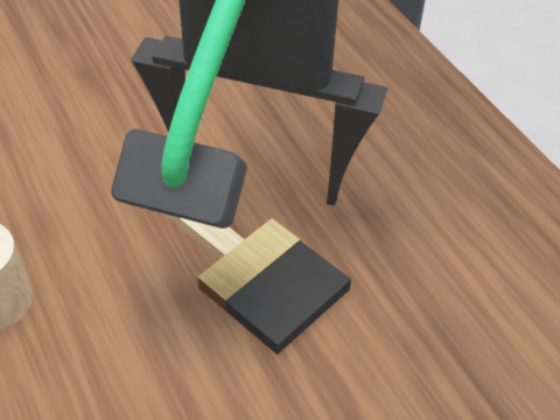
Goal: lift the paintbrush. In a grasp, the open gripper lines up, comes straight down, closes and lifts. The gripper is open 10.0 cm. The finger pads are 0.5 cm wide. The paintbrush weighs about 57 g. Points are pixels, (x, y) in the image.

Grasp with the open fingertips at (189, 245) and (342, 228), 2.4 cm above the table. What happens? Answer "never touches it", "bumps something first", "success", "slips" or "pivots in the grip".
never touches it
